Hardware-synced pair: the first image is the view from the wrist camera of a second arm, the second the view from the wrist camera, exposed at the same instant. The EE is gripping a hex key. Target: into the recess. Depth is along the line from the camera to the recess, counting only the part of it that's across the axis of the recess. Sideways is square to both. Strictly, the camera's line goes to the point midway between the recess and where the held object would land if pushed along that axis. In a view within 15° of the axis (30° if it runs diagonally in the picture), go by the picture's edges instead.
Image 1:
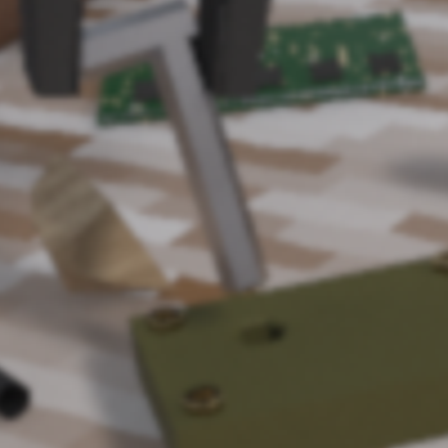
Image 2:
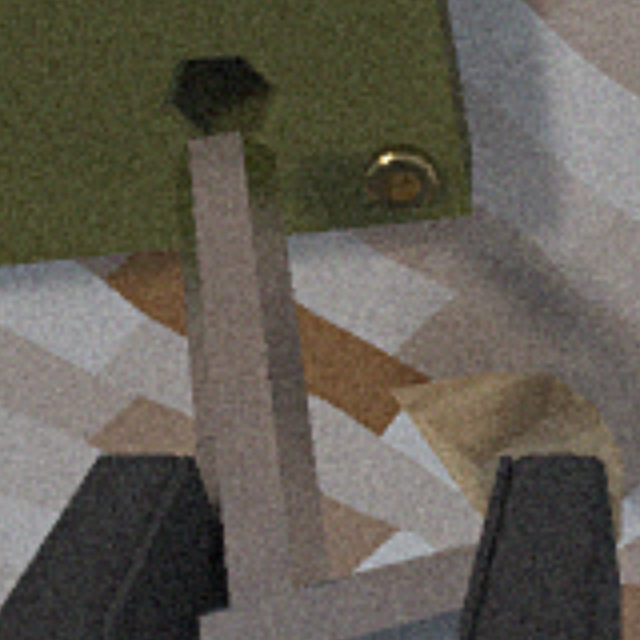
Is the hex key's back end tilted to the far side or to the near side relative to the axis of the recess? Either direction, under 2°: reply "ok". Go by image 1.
Far side
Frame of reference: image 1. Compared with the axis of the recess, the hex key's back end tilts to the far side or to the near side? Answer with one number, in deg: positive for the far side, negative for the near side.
16.3
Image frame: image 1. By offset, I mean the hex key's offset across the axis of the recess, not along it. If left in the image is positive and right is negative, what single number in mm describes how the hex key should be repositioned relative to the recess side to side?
-1.0 mm
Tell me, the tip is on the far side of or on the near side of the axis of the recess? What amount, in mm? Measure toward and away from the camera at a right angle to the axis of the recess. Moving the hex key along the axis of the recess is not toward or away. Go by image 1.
Far side, 0.4 mm
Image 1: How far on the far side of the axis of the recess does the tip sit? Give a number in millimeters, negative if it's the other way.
0.4
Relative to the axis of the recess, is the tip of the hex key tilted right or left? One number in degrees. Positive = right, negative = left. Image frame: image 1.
10.3
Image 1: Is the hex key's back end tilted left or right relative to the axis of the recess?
Left
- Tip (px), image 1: [247, 287]
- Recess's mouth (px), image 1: [258, 331]
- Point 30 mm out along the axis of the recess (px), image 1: [238, 157]
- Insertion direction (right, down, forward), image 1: [0.12, 0.89, 0.44]
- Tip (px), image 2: [224, 157]
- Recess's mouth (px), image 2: [223, 101]
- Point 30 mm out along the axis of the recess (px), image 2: [170, 329]
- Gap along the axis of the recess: 7.8 mm
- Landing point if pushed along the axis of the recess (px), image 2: [235, 106]
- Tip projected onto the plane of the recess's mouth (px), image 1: [252, 331]
